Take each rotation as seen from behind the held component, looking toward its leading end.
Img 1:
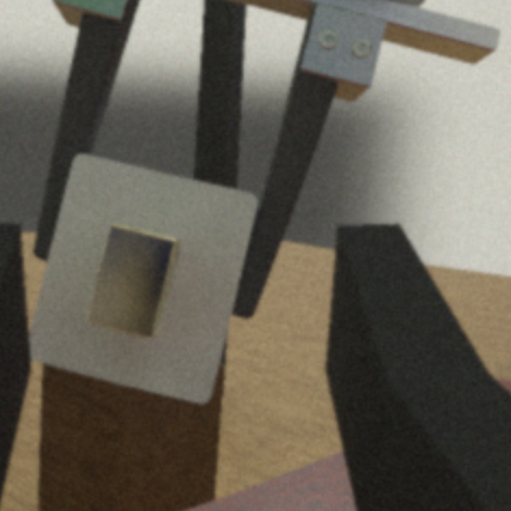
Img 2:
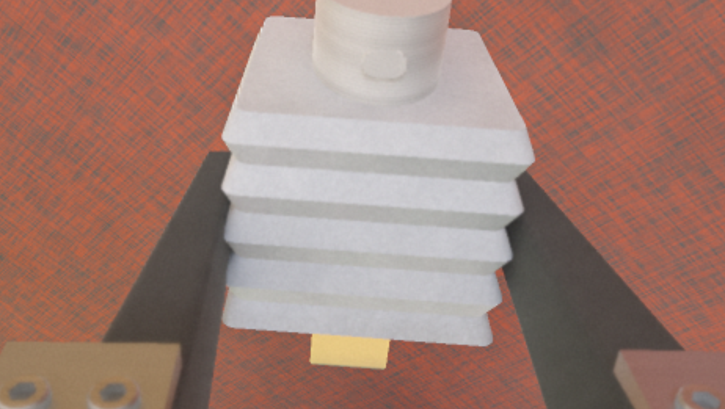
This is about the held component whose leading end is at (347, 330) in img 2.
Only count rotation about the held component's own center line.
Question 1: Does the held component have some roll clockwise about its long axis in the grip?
yes
